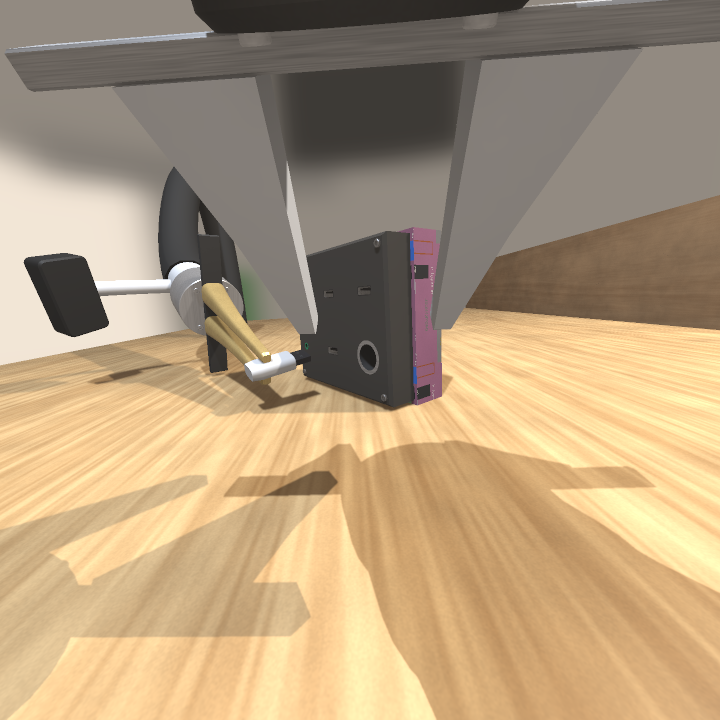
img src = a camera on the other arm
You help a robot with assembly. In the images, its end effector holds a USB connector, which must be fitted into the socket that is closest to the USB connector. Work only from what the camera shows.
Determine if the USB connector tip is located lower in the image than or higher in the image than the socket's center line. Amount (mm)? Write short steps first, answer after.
Tip at (306, 355), socket at (332, 350)
Gap along the axis ≈ 20.8 mm
Pushed straight in, it lands at (332, 350)
Its miss has a component of 0.4 px toward the top of the picture
Scale that way ≈ 1.36 px/mm
Offset = 0.4 / 1.36 = 0.3 mm
So: 0.3 mm higher
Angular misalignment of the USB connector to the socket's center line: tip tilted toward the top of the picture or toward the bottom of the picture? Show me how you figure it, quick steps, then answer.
Tip at (306, 355)
30 mm back along its center line: (265, 367)
If it were straight, that would be at (265, 362)
The difference has a component of 5.1 px toward the bottom of the picture
At about 1.55 px/mm, that's 5.1 / 1.55 = 3.3 mm
Its tail end leans asin(3.3 / 30) = 6° that way, so its tip points toward the top of the picture
So: up
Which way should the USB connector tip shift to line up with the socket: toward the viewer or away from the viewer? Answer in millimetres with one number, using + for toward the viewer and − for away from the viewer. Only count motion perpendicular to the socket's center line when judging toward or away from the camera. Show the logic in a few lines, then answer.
Tip at (306, 355), socket at (332, 350)
Gap along the axis ≈ 20.8 mm
Pushed straight in, it lands at (332, 350)
Its miss has a component of 0.8 px away from the viewer
Scale that way ≈ 0.7 px/mm
Offset = 0.8 / 0.7 = 1.1 mm
So: 1.1
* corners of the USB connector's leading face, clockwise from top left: (302, 348), (311, 355), (311, 361), (302, 354)
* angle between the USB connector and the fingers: 92°
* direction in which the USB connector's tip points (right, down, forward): [0.78, -0.27, 0.56]
